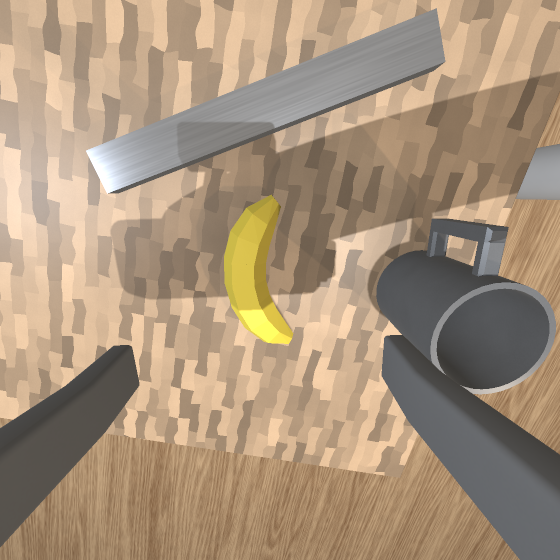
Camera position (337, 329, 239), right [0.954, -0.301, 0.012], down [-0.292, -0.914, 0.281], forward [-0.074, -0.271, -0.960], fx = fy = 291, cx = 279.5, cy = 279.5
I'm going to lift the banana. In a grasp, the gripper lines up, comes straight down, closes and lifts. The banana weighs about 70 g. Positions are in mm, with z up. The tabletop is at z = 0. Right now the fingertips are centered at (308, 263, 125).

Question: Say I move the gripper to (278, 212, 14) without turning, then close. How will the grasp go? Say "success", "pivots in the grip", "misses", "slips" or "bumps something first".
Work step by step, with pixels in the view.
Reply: Open fingertips: (189, 352) and (316, 347)
Their height above the table: 14 mm
Way in: clear.
The fingers overlap it by 7 mm from their tips.
They meet a corner or a slope.
That's too steep for friction to hold.
Answer: slips
